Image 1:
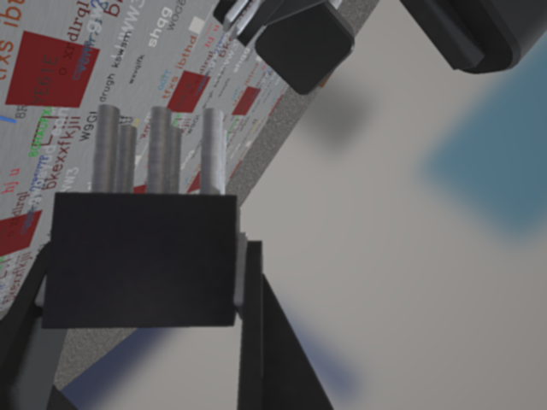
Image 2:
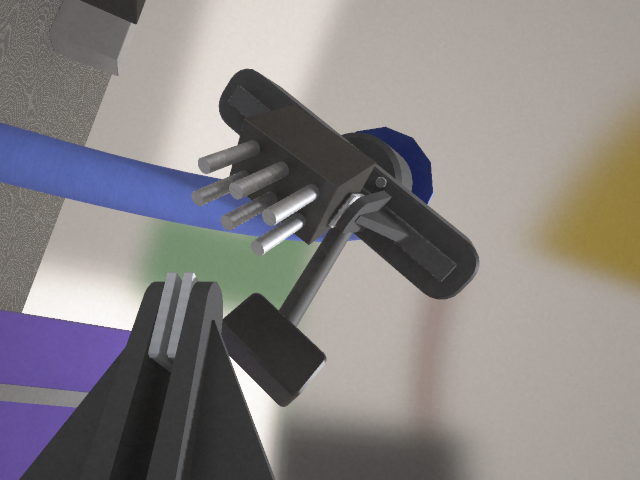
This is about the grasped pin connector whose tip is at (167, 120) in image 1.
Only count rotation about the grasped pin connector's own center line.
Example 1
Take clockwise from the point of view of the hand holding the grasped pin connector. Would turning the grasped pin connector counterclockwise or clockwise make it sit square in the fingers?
counterclockwise
